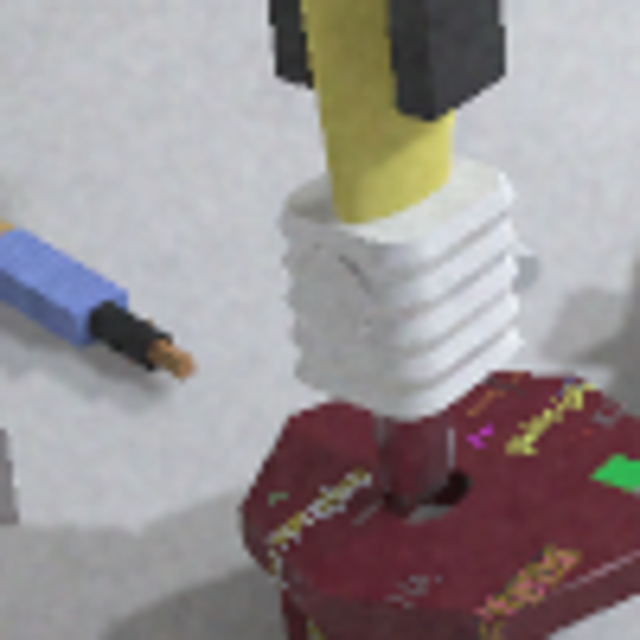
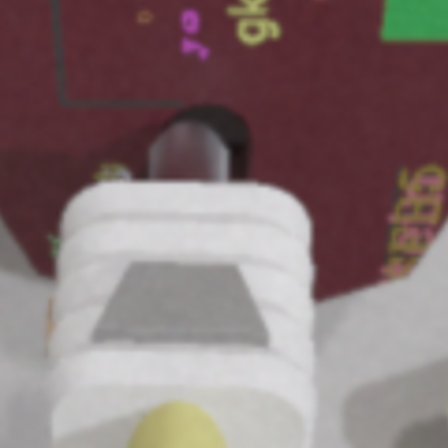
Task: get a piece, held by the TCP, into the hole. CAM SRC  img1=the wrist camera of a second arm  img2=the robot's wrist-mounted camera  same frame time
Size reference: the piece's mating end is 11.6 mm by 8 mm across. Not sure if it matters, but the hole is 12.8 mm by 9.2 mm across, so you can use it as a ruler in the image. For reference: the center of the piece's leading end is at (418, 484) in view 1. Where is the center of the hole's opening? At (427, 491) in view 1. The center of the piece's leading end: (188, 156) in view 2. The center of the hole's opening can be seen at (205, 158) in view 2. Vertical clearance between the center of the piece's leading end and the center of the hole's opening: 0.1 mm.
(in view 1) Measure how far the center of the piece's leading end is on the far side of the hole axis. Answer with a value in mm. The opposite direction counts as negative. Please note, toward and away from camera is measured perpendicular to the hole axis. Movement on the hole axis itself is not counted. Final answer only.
+1

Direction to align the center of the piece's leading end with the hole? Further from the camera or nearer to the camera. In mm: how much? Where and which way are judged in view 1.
nearer, 1 mm
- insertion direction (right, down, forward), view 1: [0.02, 0.92, 0.38]
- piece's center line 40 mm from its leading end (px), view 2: (177, 436)
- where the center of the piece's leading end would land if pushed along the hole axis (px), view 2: (188, 155)
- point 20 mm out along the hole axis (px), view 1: (417, 366)
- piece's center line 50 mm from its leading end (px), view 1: (392, 153)
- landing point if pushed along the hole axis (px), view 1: (418, 485)
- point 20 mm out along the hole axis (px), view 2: (201, 287)

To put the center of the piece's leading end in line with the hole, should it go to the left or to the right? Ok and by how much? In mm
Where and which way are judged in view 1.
right, 1 mm

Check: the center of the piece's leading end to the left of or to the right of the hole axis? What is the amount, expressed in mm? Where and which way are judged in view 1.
left, 1 mm

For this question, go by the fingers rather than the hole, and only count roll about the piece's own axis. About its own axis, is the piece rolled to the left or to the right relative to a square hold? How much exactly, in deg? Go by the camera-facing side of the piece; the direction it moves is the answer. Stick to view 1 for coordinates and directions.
0°
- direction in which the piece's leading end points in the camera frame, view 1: [0.02, 0.92, 0.38]

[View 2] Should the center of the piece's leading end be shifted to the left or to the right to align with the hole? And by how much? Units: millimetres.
right, 2 mm

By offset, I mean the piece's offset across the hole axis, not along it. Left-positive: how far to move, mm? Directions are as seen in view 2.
-2 mm
